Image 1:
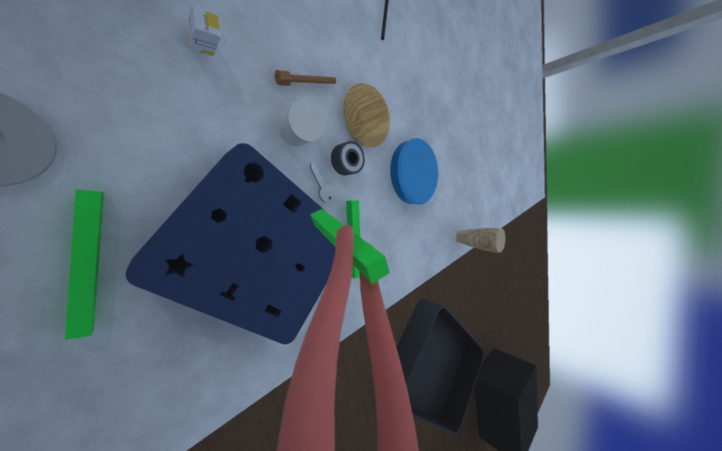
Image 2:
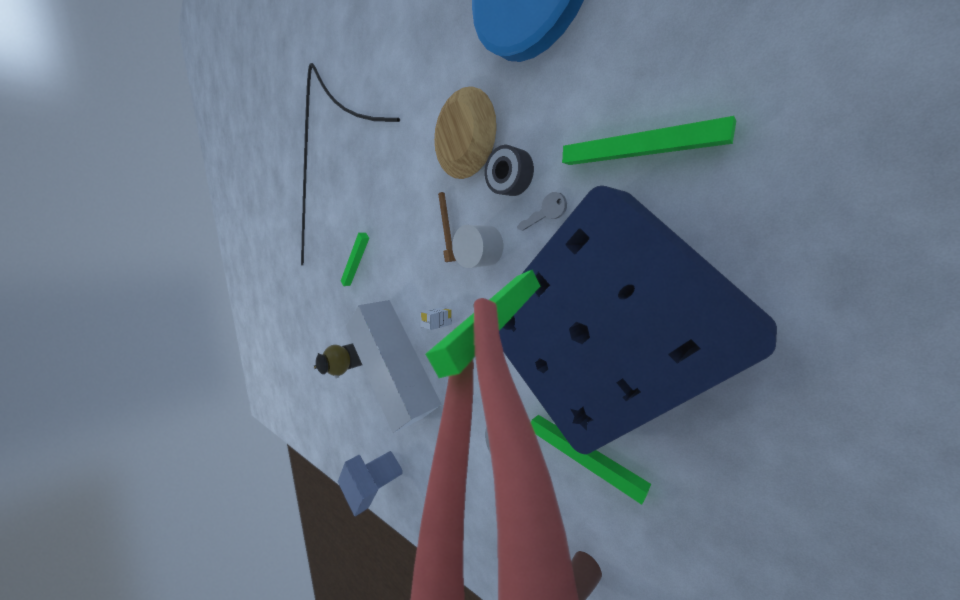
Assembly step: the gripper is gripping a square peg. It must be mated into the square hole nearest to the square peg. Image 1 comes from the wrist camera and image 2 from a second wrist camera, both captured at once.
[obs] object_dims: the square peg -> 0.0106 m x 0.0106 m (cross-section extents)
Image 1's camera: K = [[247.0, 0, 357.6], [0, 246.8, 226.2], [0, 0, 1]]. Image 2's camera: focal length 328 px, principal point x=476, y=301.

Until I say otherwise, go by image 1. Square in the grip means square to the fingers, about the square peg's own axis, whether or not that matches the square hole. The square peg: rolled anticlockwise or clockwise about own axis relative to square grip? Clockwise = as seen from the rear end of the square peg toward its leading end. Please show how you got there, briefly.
Across its leading end, its midline runs from x=312, y=220 to x=324, y=214
Square in the fingers, that would run from x=314, y=222 to x=323, y=212
So it's rolled about 25° clockwise
So: Clockwise
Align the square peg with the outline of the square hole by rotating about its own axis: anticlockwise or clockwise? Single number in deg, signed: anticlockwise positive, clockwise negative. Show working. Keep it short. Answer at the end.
Across its leading end, its midline runs from x=312, y=220 to x=324, y=214
Matched to the square hole, that would run from x=314, y=222 to x=323, y=212
So it's rolled about 25° clockwise
So: 25
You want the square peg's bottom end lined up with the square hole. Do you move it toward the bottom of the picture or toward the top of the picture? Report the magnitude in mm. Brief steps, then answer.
Leading end at x=318, y=217, square hole at x=292, y=203
Gap along the axis ≈ 30.0 mm
Pushed straight in, it lands at x=301, y=216
Its miss has a component of 12.8 px toward the bottom of the picture
Scale that way ≈ 1.16 px/mm
Offset = 12.8 / 1.16 = 11.0 mm
So: Up, 11.0 mm
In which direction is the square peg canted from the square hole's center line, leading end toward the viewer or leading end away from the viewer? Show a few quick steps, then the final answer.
Leading end at x=318, y=217
50 mm back along its center line: x=344, y=240
If it were straight, that would be at x=359, y=219
The difference has a component of 12.3 px toward the viewer
At about 1.28 px/mm, that's 12.3 / 1.28 = 9.6 mm
Its rear end leans asin(9.6 / 50) = 11° that way, so its leading end points away from the viewer
So: Away
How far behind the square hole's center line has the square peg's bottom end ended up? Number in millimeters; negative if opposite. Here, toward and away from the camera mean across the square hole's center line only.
7.8
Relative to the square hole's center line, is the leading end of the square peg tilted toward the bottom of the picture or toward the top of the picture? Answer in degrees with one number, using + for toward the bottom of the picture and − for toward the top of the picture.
-14
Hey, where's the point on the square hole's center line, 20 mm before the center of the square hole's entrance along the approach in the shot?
x=303, y=203
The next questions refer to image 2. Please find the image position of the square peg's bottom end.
x=528, y=281
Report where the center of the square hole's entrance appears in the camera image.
x=538, y=284
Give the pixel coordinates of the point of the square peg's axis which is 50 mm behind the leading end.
x=490, y=317
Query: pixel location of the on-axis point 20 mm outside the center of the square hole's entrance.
x=521, y=288
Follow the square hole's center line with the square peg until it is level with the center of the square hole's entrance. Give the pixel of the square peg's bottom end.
x=554, y=276
